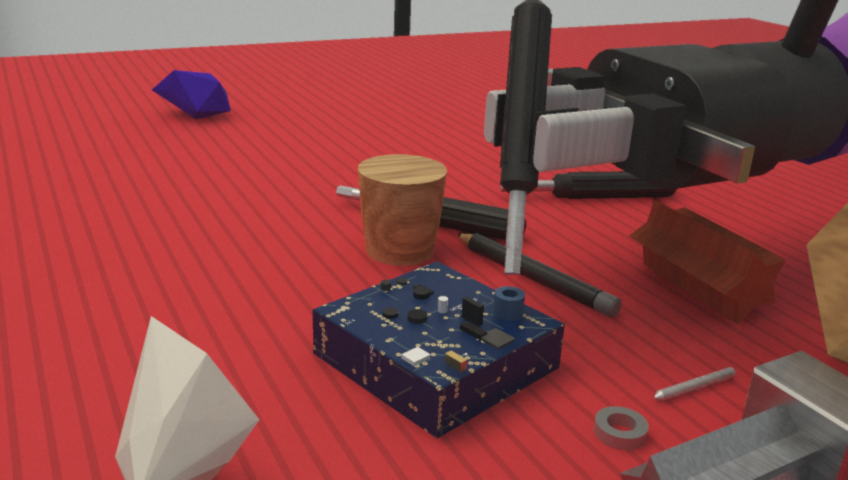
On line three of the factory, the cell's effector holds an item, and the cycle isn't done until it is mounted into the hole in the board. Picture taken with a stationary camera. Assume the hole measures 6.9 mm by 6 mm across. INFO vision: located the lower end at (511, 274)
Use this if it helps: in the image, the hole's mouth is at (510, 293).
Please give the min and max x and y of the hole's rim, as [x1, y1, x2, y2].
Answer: [501, 289, 518, 297]

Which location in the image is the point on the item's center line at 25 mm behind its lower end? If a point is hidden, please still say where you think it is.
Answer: (516, 210)

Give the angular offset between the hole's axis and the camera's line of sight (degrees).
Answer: 62°

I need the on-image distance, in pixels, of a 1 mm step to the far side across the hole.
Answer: 1.2

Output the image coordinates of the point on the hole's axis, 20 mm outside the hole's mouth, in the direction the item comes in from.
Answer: (514, 245)

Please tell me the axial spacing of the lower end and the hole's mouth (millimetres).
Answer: 8.0 mm

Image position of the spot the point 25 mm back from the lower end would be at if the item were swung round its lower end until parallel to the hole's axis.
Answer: (517, 213)

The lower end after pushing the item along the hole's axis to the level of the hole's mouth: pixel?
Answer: (510, 293)

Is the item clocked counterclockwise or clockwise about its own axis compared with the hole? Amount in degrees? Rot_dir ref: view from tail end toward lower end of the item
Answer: Unclear from this view: probably between 36° clockwise and 9° clockwise. A closer look or another angle would help.

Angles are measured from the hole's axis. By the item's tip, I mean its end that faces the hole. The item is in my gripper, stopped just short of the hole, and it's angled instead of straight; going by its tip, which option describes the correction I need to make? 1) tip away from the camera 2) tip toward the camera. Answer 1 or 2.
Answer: 1

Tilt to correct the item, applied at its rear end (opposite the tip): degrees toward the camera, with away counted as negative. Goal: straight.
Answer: 35°
